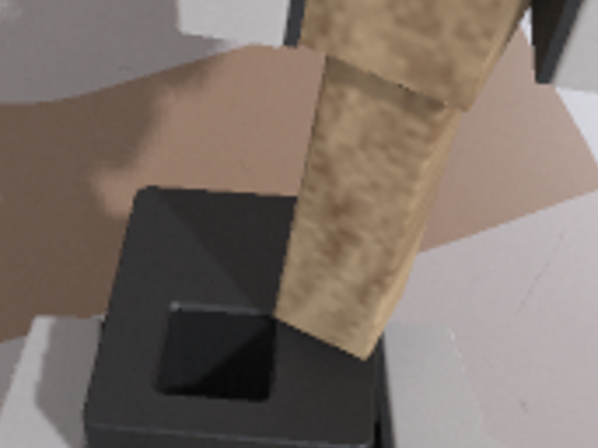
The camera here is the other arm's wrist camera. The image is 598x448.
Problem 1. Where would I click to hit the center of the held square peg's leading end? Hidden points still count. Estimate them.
(339, 305)
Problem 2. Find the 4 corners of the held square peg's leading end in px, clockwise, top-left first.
(317, 256), (398, 293), (363, 357), (278, 317)
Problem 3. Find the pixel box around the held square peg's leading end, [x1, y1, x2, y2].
[278, 256, 398, 357]
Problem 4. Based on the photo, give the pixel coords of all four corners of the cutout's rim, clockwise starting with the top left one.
(170, 304), (277, 313), (268, 399), (154, 389)
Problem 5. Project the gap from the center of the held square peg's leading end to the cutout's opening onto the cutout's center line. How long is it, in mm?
1.0 mm
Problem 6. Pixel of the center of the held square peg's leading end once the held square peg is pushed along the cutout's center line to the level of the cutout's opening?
(338, 312)
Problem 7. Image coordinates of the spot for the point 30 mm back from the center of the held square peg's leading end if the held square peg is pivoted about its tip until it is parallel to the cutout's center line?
(361, 68)
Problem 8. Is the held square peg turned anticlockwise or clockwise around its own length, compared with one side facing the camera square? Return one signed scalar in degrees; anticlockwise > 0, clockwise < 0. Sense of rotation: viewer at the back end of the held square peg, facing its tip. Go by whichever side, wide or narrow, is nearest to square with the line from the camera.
-12.4
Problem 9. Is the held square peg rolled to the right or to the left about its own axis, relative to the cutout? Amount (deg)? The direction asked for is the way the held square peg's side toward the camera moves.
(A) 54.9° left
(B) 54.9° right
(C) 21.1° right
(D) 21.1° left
D
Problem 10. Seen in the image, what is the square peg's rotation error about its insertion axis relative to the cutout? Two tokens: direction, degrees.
clockwise 21.1
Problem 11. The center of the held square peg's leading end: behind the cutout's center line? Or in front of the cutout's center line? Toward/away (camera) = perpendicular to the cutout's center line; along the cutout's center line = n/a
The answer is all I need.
Behind
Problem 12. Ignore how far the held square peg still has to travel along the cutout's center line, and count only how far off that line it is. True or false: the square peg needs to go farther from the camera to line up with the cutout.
False
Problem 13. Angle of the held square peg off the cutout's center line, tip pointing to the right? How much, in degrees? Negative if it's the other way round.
-5.7
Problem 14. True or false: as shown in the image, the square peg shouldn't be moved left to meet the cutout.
False
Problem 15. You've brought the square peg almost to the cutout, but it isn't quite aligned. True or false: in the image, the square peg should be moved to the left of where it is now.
True
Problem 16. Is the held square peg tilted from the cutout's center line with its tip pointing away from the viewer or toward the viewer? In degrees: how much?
Away, 4.5°
